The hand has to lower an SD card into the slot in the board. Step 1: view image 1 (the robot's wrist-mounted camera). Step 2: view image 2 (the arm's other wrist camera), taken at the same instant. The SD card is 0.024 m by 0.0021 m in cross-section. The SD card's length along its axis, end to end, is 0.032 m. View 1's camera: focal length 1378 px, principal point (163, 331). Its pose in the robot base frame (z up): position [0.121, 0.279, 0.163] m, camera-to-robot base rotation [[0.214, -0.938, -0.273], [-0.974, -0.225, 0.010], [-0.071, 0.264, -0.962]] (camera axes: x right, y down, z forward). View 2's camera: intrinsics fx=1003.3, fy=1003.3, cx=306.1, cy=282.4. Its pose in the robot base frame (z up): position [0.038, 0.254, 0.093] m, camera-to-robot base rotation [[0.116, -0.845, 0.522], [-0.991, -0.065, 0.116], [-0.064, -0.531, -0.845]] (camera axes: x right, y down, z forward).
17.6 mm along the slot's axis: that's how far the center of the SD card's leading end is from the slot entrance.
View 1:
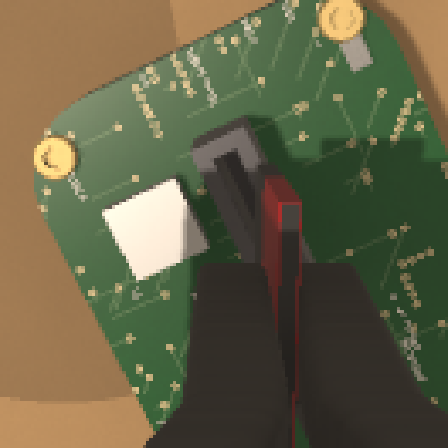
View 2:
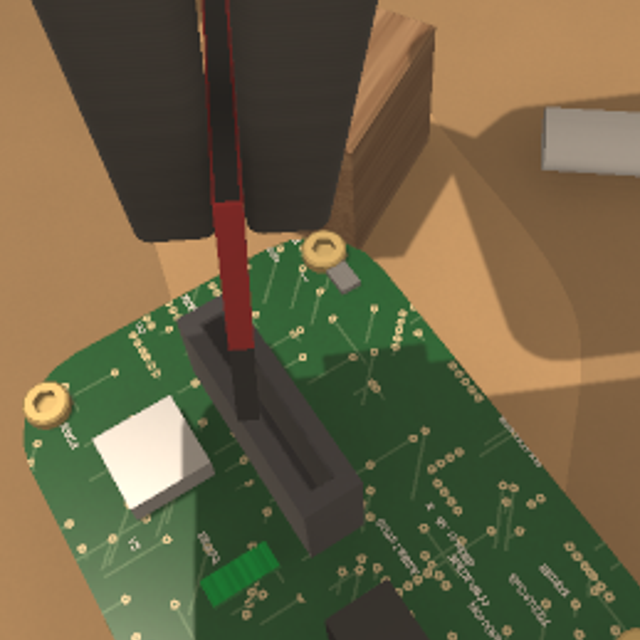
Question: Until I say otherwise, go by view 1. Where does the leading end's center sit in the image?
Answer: (262, 266)

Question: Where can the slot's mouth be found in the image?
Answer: (266, 242)

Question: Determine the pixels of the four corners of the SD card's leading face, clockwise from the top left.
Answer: (255, 162), (274, 162), (269, 365), (251, 365)

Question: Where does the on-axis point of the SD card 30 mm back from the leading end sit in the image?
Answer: (285, 324)

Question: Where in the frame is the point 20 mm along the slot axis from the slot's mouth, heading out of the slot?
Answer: (266, 277)

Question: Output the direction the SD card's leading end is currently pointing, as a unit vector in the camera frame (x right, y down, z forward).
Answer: [0.00, -0.23, 0.97]

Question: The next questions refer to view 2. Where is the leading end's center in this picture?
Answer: (241, 313)

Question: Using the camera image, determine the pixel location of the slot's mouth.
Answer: (264, 396)

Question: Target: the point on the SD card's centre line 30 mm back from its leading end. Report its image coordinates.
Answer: (221, 96)

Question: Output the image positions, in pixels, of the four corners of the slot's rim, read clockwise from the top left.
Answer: (202, 324), (222, 313), (332, 476), (311, 489)

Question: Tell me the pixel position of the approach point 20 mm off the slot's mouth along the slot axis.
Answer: (243, 307)

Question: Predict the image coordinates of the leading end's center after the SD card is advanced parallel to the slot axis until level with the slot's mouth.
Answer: (259, 391)

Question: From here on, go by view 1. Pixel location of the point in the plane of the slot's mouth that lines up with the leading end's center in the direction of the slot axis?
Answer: (262, 236)

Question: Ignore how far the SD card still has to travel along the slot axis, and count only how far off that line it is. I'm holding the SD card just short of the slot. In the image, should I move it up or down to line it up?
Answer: down

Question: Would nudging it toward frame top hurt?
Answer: Yes

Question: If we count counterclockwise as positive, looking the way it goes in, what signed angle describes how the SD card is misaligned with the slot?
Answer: -26°

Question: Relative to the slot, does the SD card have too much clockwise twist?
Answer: Yes.

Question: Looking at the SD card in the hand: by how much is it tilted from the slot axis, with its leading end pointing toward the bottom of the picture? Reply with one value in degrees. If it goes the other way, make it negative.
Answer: 2

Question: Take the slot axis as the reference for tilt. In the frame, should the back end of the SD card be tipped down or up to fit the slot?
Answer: down

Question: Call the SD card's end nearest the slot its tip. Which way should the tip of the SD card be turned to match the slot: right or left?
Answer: Right

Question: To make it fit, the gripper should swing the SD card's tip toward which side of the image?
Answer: Right

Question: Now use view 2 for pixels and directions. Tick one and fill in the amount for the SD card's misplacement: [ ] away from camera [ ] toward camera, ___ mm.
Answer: Away from camera, 1 mm

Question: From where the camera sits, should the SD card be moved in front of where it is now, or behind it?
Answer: in front
